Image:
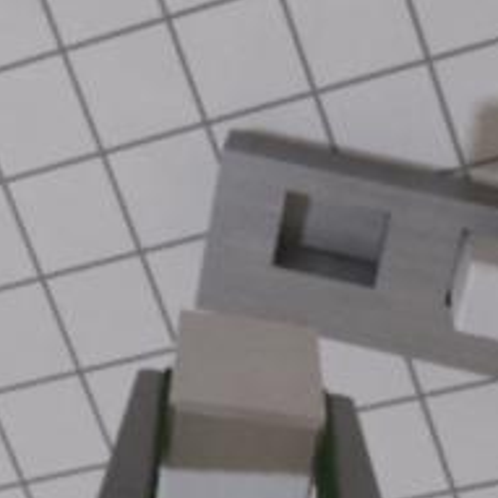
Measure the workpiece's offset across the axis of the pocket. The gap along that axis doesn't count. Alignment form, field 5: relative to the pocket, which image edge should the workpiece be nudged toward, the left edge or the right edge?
Right edge

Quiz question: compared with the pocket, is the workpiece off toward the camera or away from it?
Toward it

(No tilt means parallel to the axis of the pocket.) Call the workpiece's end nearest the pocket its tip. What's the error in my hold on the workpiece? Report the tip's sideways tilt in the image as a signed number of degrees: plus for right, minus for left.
-7°
